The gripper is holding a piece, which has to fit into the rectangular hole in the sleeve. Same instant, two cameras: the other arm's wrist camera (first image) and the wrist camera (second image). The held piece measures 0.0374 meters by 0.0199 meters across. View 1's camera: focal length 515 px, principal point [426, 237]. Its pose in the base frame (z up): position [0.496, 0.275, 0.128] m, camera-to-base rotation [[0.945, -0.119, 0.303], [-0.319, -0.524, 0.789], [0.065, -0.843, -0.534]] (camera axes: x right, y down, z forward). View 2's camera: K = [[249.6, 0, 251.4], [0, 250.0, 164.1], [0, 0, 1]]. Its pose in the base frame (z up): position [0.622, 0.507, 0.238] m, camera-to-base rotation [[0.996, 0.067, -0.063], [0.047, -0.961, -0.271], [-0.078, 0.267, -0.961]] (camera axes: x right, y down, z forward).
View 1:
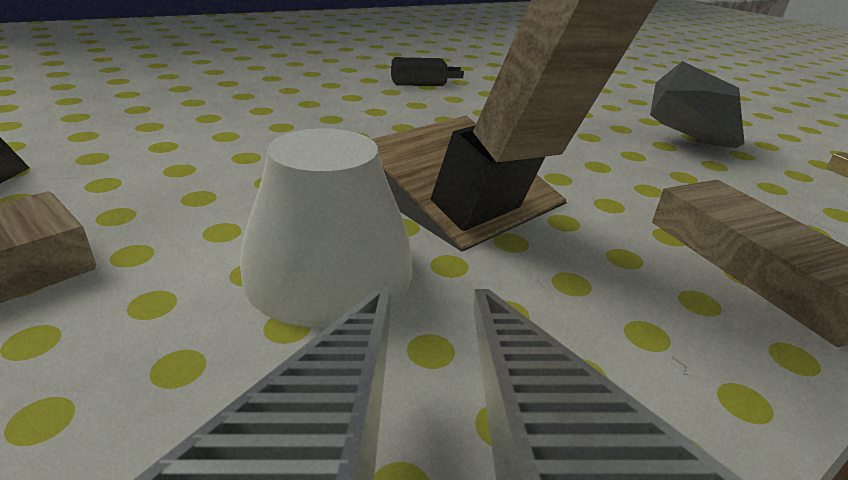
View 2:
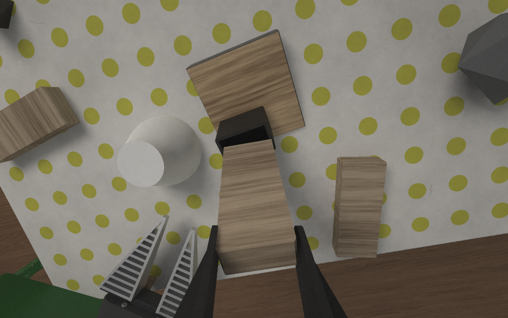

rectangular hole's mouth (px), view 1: [503, 138]
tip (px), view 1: [517, 145]
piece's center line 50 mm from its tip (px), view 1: [572, 40]
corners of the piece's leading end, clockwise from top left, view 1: [475, 135], [535, 130], [557, 155], [496, 162]
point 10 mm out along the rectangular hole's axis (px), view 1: [511, 119]
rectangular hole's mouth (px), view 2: [245, 144]
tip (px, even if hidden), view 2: [249, 153]
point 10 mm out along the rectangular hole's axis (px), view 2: [245, 150]
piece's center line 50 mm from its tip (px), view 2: [253, 193]
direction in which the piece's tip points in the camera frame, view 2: [-0.05, -0.55, 0.83]
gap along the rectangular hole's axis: 1.4 mm
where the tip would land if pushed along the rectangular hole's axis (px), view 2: [249, 152]
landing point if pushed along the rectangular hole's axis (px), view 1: [515, 148]
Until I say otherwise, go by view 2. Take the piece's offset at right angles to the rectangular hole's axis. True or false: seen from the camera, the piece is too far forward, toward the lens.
False
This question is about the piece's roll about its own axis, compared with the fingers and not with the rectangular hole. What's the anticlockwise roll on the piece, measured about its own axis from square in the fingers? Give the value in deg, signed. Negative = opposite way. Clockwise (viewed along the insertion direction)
11
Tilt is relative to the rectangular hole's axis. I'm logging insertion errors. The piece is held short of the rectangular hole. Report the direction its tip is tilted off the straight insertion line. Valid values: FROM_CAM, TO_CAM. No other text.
TO_CAM
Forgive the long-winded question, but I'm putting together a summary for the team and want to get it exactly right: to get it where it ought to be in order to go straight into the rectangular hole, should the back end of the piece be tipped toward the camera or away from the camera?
Toward
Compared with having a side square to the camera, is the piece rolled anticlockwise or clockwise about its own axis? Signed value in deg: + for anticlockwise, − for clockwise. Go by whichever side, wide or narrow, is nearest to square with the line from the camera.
5
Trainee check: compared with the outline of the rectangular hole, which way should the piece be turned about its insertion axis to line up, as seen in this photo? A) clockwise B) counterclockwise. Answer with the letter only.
B
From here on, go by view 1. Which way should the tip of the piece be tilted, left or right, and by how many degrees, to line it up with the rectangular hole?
Right, 3 degrees
